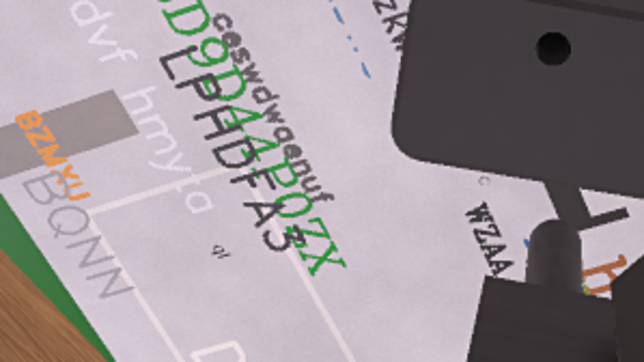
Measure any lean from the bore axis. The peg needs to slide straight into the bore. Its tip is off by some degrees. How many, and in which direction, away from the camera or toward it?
5 degrees, away from the camera.

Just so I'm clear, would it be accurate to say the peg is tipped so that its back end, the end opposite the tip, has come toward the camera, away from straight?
Yes

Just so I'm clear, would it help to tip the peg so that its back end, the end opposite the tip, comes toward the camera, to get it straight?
No

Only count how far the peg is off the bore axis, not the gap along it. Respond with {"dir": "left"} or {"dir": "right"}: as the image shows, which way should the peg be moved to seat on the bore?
{"dir": "left"}

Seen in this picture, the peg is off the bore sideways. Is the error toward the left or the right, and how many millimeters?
Toward the right, 0.9 mm

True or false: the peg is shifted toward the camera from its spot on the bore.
False

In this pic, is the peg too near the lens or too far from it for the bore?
Too far
